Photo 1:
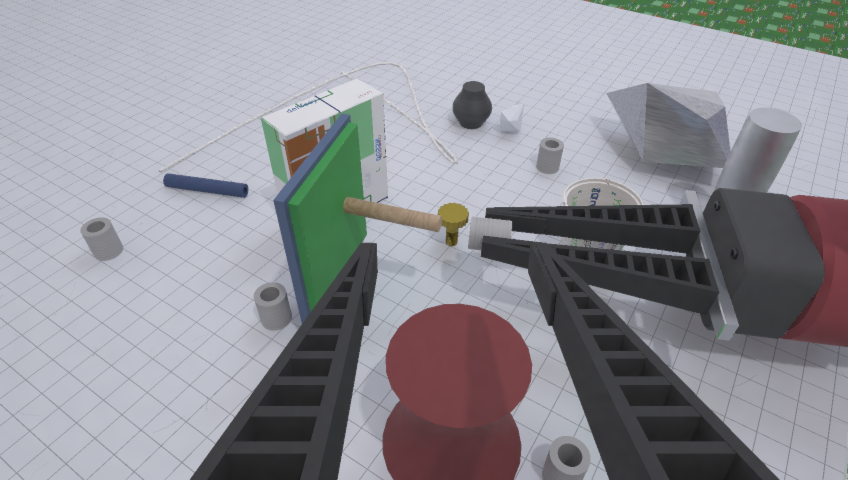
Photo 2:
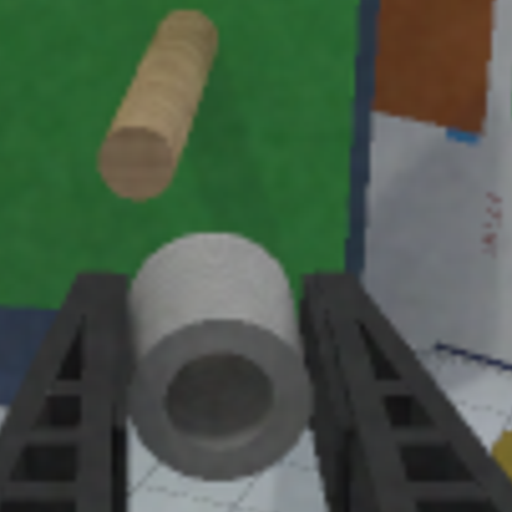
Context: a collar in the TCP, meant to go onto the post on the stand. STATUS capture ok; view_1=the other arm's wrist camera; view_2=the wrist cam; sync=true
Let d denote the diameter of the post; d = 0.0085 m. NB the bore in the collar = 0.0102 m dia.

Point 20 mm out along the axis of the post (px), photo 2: (109, 230)
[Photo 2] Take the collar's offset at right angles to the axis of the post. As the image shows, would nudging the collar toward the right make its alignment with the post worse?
Yes
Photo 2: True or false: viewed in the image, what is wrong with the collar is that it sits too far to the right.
True
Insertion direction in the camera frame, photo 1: [-0.96, -0.20, 0.21]
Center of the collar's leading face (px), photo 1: (469, 232)
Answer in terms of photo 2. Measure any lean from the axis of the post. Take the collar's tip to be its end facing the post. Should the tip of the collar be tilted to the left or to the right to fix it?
The tip should be tilted to the right.
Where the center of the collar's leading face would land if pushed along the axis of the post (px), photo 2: (222, 257)
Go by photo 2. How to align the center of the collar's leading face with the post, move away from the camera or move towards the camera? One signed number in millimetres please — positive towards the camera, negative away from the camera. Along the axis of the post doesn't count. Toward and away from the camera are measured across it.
8
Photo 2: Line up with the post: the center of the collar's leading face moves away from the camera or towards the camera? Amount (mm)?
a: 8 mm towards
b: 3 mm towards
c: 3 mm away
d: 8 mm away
a
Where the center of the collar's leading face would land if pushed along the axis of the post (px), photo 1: (444, 227)
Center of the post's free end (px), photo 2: (136, 163)
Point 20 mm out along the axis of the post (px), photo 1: (478, 232)
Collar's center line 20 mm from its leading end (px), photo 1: (508, 237)
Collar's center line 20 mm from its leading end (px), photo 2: (220, 397)
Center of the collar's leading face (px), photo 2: (210, 307)
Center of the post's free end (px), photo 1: (439, 224)
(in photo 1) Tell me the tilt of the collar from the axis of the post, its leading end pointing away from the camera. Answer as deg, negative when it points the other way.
-6
